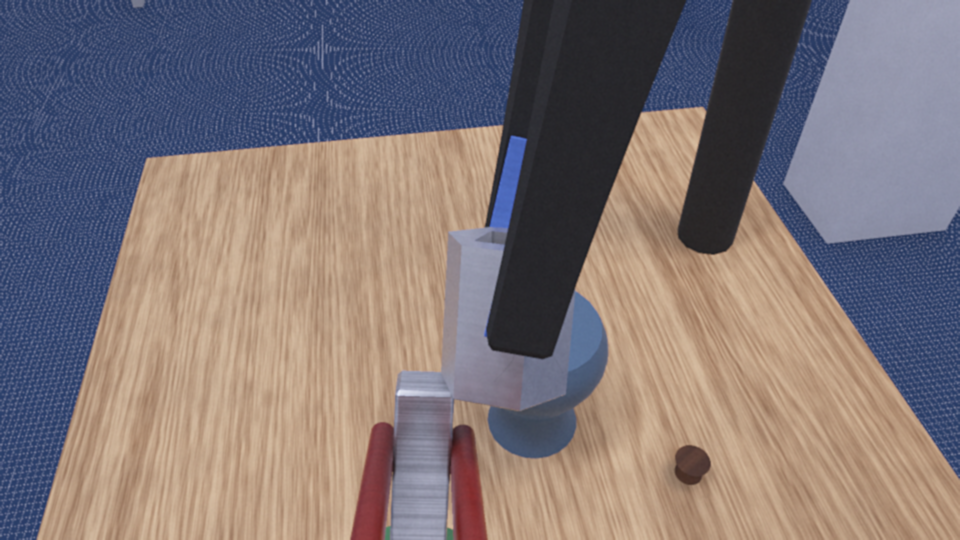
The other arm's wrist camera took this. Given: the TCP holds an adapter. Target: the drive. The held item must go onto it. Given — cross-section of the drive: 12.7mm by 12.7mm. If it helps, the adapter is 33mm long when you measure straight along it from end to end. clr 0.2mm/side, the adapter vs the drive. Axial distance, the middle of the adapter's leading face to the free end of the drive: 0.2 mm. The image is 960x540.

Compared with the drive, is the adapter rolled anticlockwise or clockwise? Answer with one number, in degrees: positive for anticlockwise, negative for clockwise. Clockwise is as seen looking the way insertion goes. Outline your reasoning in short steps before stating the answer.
Across its leading end, its midline runs from [444, 374] to [561, 394]
Matched to the drive, that would run from [441, 382] to [561, 386]
So it's rolled about 20° clockwise
=> -20
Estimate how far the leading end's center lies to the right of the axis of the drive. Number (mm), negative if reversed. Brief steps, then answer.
Leading end at [501, 384], drive at [425, 380]
Gap along the axis ≈ 0.2 mm
Pushed straight on, it lands at [501, 384]
Its miss has a component of 76.3 px to the right
Scale that way ≈ 4.53 px/mm
Offset = 76.3 / 4.53 = 16.8 mm
=> 16.8
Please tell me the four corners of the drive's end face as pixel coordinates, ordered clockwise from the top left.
[402, 370], [449, 372], [450, 391], [399, 389]
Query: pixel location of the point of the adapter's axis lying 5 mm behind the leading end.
[503, 362]
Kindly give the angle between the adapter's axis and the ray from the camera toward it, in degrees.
68°
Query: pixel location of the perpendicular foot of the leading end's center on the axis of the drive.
[425, 379]
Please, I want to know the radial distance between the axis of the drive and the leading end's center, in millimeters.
16.8 mm
